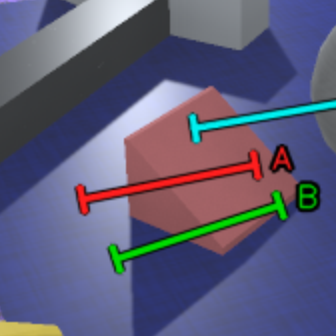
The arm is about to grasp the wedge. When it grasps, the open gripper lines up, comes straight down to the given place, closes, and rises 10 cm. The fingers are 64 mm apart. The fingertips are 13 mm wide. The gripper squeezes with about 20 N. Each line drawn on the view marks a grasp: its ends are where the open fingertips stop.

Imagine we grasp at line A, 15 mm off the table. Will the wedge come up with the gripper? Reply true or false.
false
